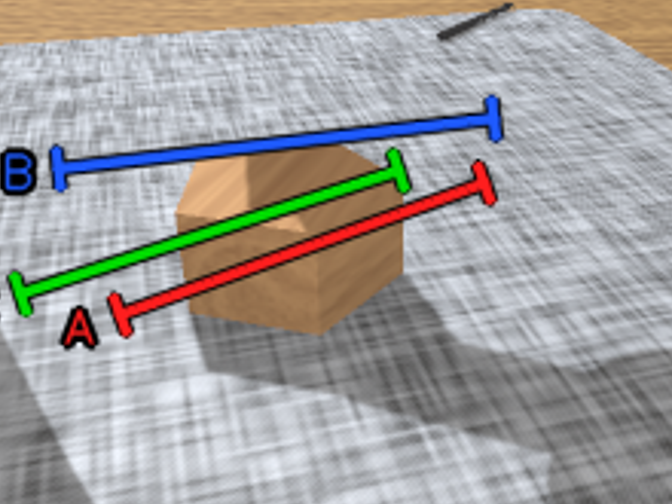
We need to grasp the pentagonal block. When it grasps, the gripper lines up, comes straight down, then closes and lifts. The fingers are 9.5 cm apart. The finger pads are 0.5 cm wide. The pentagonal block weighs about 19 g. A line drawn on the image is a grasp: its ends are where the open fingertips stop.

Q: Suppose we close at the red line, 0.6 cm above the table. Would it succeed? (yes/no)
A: yes
